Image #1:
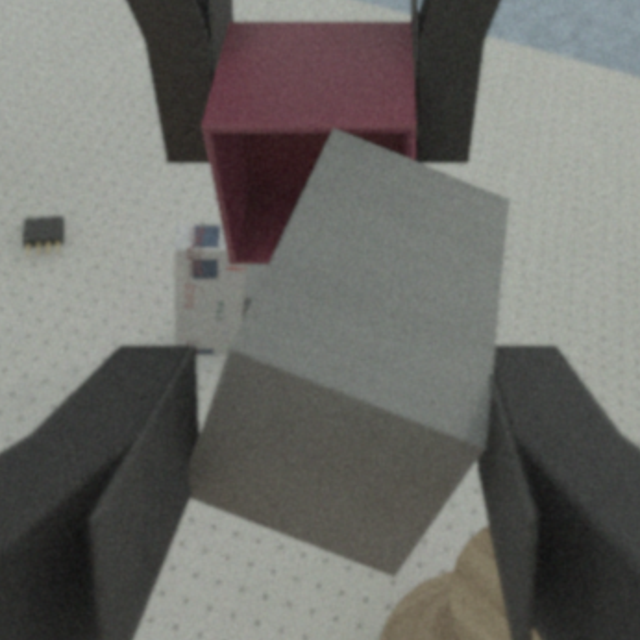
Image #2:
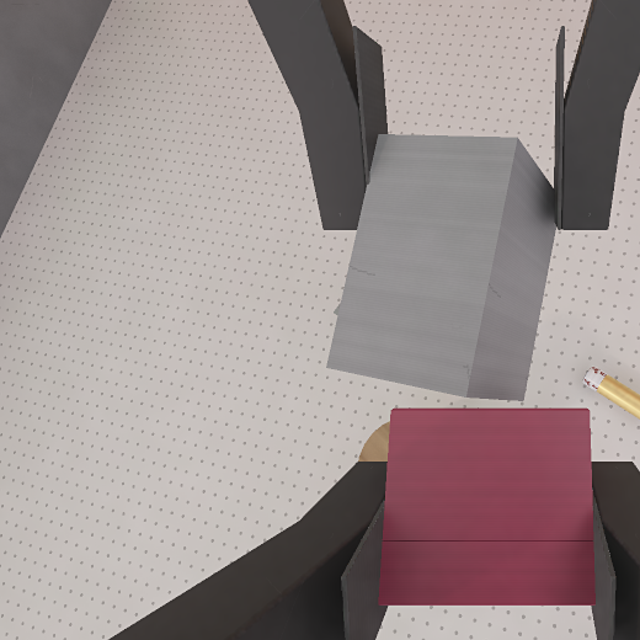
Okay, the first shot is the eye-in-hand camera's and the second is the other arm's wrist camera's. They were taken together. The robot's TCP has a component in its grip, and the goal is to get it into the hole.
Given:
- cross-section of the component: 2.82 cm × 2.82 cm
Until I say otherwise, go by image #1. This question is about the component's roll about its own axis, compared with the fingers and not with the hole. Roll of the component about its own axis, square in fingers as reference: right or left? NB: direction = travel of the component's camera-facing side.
right
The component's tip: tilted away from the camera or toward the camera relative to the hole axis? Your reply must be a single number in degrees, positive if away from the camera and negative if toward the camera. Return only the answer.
9
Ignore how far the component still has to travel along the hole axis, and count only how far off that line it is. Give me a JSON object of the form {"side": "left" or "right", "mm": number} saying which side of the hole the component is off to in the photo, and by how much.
{"side": "right", "mm": 12.4}
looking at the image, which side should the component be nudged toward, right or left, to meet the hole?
left
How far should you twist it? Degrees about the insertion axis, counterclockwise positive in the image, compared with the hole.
+18
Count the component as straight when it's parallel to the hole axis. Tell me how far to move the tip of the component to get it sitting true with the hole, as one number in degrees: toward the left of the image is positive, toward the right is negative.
11°
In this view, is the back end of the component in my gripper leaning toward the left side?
Yes
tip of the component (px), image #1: (390, 231)
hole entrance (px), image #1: (314, 202)
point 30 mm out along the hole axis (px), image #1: (300, 360)
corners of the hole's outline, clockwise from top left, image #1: (211, 133), (407, 133), (404, 261), (235, 261)
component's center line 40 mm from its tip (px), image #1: (328, 441)
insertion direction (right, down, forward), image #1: [0.00, -0.66, 0.75]
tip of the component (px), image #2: (432, 385)
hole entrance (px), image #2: (495, 416)
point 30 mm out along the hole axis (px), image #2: (498, 269)
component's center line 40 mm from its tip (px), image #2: (472, 189)
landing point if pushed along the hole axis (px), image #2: (431, 417)
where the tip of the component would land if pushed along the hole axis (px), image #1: (390, 203)
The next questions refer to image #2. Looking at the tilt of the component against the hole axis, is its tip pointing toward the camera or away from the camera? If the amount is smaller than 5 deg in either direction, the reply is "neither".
away
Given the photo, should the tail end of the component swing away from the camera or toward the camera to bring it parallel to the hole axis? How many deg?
away, 10 deg
